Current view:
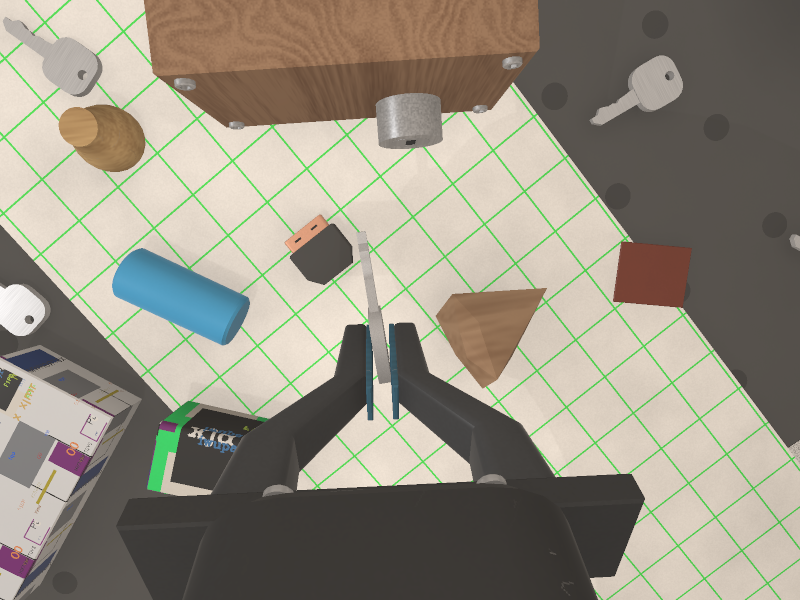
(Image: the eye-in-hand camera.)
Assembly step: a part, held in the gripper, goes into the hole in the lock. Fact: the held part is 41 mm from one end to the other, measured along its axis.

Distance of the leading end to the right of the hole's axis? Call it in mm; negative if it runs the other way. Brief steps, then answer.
Leading end at (360, 231), hole at (410, 142)
Gap along the axis ≈ 28.9 mm
Pushed straight in, it lands at (351, 120)
Its miss has a component of 56.2 px to the left
Scale that way ≈ 3.39 px/mm
Offset = 56.2 / 3.39 = 16.6 mm
Answer: -16.6
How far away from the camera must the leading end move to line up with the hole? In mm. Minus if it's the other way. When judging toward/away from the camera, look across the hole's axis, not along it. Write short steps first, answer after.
Leading end at (360, 231), hole at (410, 142)
Gap along the axis ≈ 28.9 mm
Pushed straight in, it lands at (351, 120)
Its miss has a component of 26.1 px nearer to the camera
Scale that way ≈ 0.76 px/mm
Offset = 26.1 / 0.76 = 34.3 mm
Answer: 34.3
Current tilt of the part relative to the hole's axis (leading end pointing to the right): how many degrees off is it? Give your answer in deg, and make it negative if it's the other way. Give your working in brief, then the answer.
Leading end at (360, 231)
30 mm back along its center line: (379, 338)
If it were straight, that would be at (369, 342)
The difference has a component of 9.0 px to the right
At about 3.61 px/mm, that's 9.0 / 3.61 = 2.5 mm
Its tail end leans asin(2.5 / 30) = 5° that way, so its leading end points to the left
Answer: -5
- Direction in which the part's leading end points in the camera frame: [-0.15, -0.97, -0.20]
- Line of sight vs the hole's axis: 79 deg
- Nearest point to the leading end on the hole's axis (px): (416, 230)
